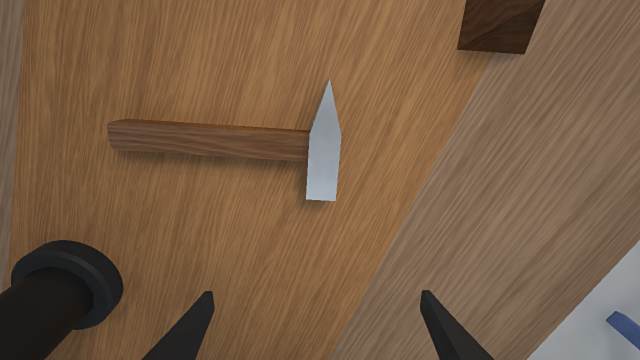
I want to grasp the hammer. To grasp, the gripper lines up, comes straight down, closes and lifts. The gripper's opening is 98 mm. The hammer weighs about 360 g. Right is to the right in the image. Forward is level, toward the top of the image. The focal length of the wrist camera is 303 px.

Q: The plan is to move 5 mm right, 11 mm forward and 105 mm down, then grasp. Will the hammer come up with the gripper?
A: No.
